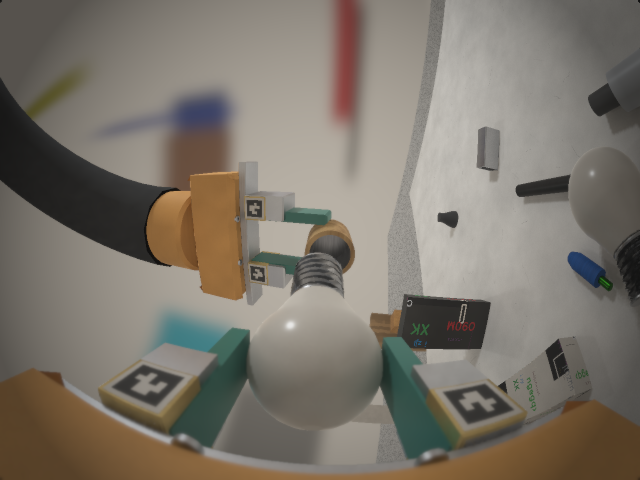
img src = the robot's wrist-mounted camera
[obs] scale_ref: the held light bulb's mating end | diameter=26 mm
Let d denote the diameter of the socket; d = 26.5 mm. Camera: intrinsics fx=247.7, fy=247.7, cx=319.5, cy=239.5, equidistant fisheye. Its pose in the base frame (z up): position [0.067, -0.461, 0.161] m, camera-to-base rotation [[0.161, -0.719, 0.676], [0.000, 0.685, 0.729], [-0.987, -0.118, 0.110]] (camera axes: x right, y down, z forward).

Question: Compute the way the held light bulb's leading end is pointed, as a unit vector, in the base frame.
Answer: [0.96, 0.26, 0.14]

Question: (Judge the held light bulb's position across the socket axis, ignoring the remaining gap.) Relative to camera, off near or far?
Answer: Near

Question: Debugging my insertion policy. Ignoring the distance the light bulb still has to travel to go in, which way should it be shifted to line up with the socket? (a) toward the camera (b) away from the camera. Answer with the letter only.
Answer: b

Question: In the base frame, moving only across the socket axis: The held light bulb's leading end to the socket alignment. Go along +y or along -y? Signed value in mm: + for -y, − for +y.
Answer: -1.0

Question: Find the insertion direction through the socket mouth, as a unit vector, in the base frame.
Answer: [0.87, 0.48, 0.12]

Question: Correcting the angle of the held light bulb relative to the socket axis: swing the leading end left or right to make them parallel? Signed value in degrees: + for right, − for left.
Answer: 0

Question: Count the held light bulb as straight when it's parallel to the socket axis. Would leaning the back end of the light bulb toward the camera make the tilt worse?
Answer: No

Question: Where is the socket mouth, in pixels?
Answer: x=329, y=254

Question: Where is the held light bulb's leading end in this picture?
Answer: x=318, y=270

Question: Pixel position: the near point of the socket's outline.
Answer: x=330, y=235

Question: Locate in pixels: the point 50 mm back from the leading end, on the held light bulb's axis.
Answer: x=315, y=351

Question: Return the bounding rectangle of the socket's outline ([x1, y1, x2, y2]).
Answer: [309, 235, 350, 273]

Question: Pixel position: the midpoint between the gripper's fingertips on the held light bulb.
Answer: x=315, y=356

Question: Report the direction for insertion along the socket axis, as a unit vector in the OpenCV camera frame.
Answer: [0.02, -0.31, 0.95]

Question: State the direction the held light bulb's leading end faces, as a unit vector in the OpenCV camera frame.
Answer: [0.02, -0.53, 0.85]

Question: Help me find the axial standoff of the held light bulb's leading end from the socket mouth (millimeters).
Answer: 26.7 mm

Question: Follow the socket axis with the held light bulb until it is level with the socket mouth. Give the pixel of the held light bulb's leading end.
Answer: x=319, y=253
